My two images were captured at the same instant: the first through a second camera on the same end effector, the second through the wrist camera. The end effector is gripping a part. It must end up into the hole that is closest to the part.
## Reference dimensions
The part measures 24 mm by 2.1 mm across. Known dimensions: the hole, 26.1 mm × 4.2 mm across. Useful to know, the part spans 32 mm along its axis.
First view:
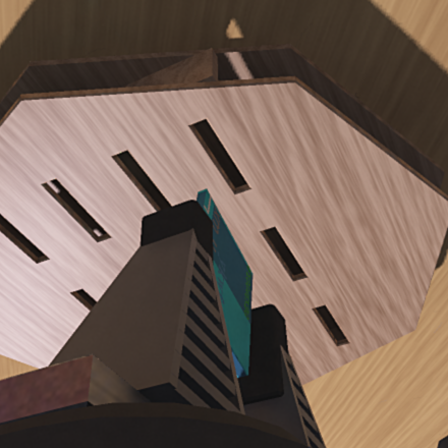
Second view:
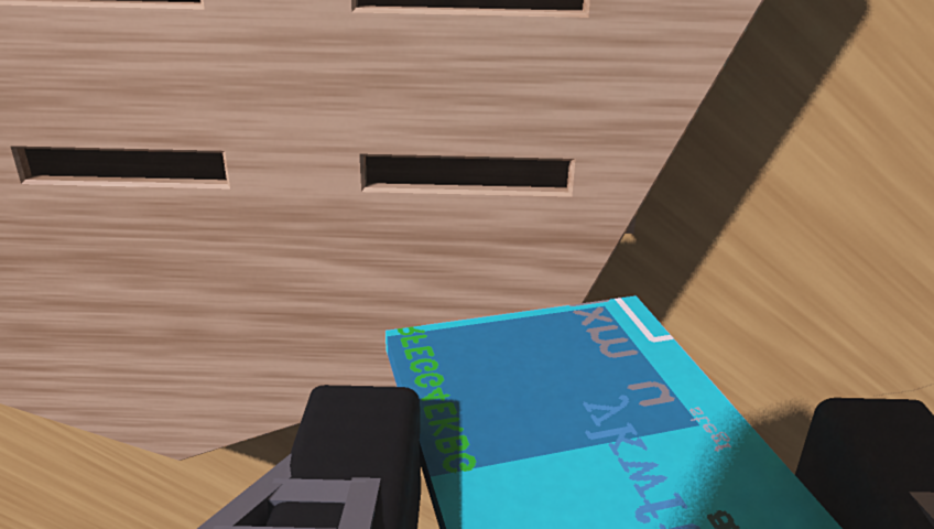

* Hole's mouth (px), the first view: [221, 158]
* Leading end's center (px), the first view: [226, 233]
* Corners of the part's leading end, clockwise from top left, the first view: [197, 191], [206, 187], [253, 273], [244, 275]
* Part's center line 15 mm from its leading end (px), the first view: [221, 275]
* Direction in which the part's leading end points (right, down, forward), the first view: [0.10, -0.56, 0.82]
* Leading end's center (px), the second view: [514, 320]
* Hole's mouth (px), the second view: [466, 175]
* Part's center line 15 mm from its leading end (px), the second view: [579, 431]
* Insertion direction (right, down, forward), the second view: [0.02, -0.46, 0.89]
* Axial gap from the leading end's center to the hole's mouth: 29.8 mm
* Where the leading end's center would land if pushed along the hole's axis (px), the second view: [505, 196]
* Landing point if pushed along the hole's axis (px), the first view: [223, 141]

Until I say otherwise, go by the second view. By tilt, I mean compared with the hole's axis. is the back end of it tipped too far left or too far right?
right

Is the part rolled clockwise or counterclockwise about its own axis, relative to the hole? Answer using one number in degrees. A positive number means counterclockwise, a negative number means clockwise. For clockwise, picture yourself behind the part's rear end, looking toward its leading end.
0

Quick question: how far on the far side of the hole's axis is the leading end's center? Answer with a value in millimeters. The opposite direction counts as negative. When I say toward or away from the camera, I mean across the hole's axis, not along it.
3.0

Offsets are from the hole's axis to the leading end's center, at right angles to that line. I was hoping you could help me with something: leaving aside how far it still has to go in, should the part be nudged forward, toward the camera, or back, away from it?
forward

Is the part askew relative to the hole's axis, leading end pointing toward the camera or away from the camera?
Toward

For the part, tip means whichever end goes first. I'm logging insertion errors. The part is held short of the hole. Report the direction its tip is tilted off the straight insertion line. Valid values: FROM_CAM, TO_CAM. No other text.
TO_CAM

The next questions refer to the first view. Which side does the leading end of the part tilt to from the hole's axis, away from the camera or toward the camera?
Away

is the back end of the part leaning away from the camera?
no
